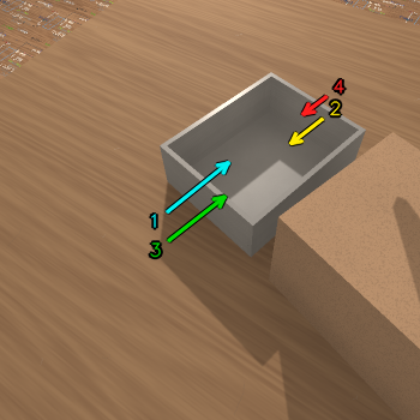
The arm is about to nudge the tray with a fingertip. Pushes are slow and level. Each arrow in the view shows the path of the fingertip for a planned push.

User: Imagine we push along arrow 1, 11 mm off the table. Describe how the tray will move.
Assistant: It slides, and turns clockwise by about 20° (seen from above).
